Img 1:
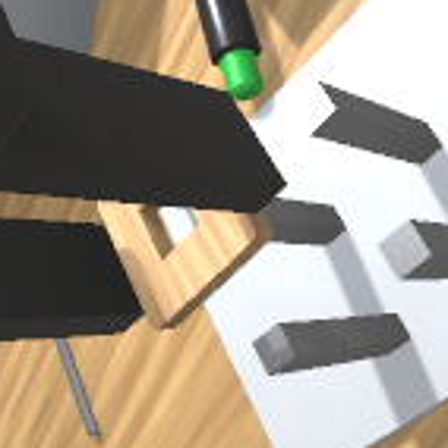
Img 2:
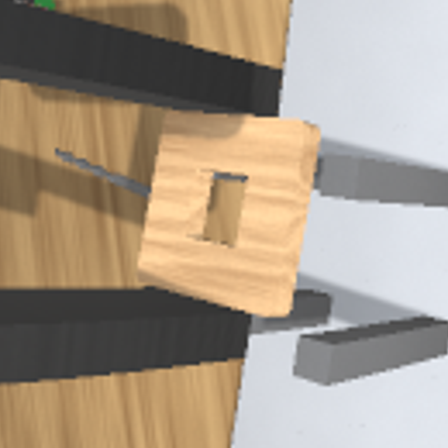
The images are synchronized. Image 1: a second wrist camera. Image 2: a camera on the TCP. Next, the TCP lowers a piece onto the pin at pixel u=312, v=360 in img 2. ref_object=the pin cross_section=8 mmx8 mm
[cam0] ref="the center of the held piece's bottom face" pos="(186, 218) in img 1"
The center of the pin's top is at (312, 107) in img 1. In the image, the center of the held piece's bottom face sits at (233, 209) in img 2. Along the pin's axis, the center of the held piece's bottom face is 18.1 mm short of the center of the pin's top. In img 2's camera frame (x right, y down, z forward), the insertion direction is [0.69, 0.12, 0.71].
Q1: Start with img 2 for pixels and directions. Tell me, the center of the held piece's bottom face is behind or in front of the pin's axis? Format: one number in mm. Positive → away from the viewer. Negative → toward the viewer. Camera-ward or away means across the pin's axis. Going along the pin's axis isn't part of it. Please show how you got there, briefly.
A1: Img 2: leading end at (233, 209), pin at (312, 360)
Img 1: leading end at (186, 218), pin at (312, 107)
Let g be the gap along the axis, d the offset away from img 2's camera, and s the offset downward in img 2
s ≈ -28.2 mm
In img 2 it looks 8.8 mm out along the axis: 0.58 g + 0.81 d + 0.13 s = 8.8
In img 1 it looks 16.3 mm out along the axis: 0.58 g - 0.77 d - 0.27 s = 16.3
Solving: g = 18.2 mm, d = 2.4 mm
Final answer: +2.4
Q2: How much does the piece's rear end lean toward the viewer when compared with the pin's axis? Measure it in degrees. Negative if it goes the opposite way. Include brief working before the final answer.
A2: If it were straight, the piece would be seen about 40° from end-on
It's seen about 40° from end-on
Its rear end leans 40 - 40 = 0°
Final answer: 0
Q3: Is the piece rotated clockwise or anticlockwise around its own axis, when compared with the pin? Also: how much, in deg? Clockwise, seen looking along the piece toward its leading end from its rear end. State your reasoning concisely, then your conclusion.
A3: Across its leading end, its midline runs from (217, 299) to (248, 120)
Matched to the pin, that would run from (216, 299) to (249, 120)
So it's rolled about 1° anticlockwise
Final answer: 1° anticlockwise
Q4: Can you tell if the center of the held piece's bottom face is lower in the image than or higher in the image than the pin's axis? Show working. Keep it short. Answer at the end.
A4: Leading end at (233, 209), pin at (312, 360)
Gap along the axis ≈ 18.1 mm
Pushed straight on, it lands at (294, 213)
Its miss has a component of 148.5 px toward the top of the picture
Scale that way ≈ 5.27 px/mm
Offset = 148.5 / 5.27 = 28.2 mm
Final answer: higher
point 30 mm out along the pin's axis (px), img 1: (214, 76)
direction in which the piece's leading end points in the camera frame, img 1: [0.76, 0.09, 0.64]
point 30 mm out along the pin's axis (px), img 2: (204, 379)
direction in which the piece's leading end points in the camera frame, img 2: [0.68, 0.19, 0.71]
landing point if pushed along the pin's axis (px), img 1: (245, 223)
